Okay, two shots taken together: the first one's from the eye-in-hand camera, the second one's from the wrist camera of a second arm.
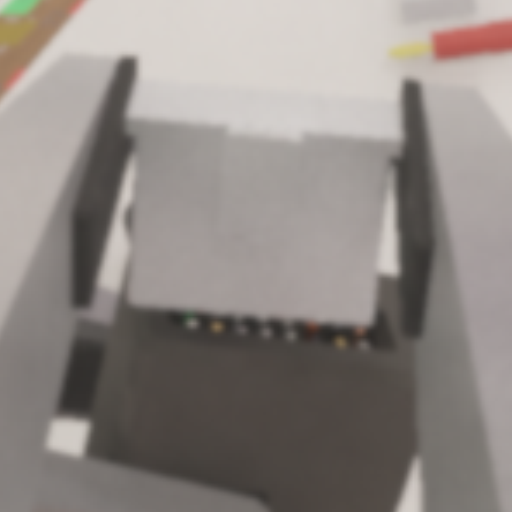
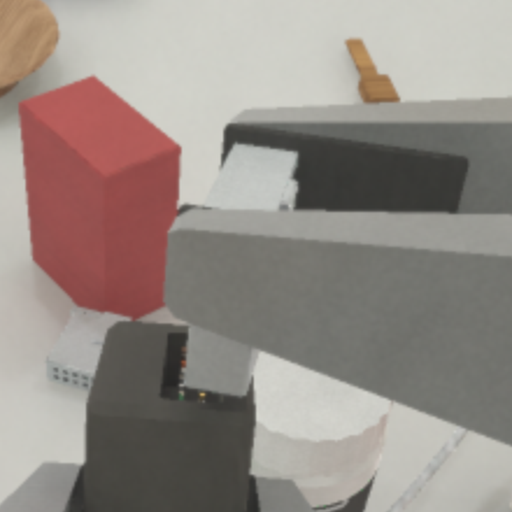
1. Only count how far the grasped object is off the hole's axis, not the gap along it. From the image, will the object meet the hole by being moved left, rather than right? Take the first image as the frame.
No
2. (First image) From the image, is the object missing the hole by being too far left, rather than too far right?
Yes
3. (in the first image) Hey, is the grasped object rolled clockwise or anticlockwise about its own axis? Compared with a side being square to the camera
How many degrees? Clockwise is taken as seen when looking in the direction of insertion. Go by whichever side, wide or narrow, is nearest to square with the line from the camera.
Clockwise, 1°
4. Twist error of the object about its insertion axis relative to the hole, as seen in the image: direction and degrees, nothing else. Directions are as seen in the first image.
clockwise 10°
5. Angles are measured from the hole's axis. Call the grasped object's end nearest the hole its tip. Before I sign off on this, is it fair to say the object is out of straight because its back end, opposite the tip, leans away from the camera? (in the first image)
No
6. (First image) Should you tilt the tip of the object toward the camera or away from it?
toward
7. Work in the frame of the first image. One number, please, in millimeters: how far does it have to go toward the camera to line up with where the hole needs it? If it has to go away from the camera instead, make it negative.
-6.4 mm
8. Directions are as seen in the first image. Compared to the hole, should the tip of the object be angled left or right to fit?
Left.
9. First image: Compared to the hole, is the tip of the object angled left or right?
Right.
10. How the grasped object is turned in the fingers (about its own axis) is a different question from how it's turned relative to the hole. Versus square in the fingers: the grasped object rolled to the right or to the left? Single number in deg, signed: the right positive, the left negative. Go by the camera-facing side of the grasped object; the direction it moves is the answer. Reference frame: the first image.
0
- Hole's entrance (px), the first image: (280, 316)
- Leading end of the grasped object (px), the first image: (251, 294)
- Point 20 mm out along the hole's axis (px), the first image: (322, 169)
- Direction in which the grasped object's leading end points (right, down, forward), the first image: [-0.07, 0.89, 0.46]
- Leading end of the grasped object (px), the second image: (231, 344)
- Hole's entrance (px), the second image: (193, 365)
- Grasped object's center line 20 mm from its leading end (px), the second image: (247, 211)
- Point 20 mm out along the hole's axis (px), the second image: (203, 232)
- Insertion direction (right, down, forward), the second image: [-0.06, 0.87, 0.49]
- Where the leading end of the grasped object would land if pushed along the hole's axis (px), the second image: (227, 381)
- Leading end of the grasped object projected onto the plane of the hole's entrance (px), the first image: (240, 336)
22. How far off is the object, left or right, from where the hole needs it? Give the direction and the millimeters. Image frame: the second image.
5.3 mm right
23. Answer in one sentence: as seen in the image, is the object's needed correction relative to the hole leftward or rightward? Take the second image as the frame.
Its needed correction is leftward.
